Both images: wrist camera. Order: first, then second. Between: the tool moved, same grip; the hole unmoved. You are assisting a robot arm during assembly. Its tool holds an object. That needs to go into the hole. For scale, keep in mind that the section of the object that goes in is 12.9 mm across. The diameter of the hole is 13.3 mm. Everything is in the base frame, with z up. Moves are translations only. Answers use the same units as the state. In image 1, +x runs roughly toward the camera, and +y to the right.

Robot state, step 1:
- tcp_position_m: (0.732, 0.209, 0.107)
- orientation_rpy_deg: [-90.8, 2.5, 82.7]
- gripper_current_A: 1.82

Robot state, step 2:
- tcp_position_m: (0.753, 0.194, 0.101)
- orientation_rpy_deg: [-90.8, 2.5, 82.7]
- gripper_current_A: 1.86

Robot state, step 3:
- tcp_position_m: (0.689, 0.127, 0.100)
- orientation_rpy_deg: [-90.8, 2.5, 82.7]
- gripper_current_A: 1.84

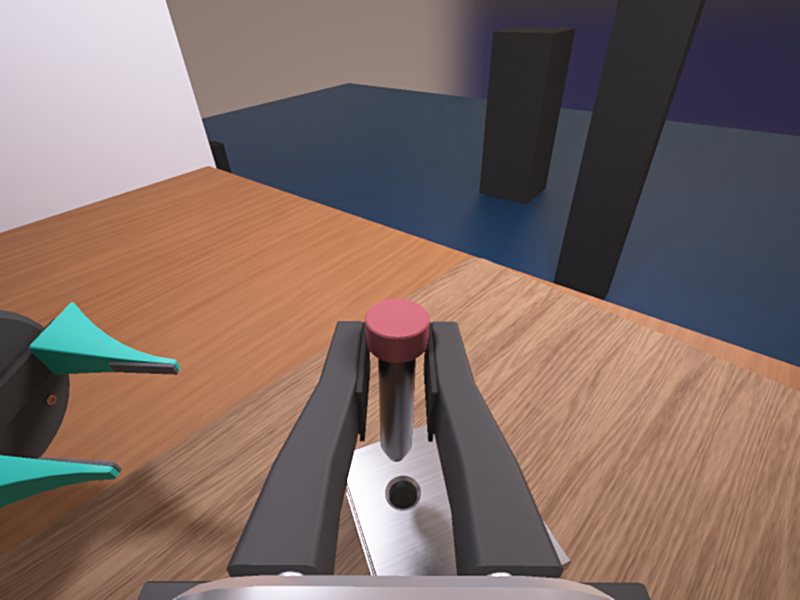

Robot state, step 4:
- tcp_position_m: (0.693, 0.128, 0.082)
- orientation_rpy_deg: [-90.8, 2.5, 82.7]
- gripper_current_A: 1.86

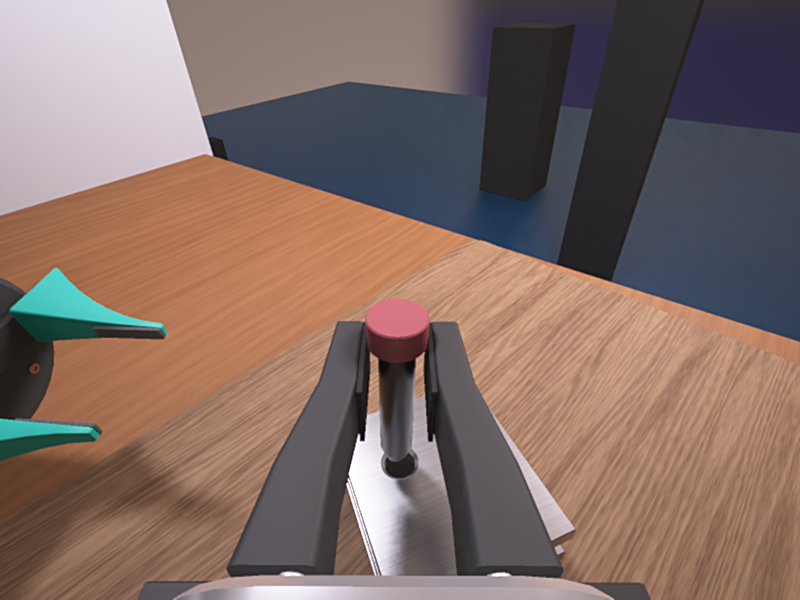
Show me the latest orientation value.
[-90.8, 2.5, 82.7]
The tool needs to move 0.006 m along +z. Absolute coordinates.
(0.693, 0.128, 0.088)
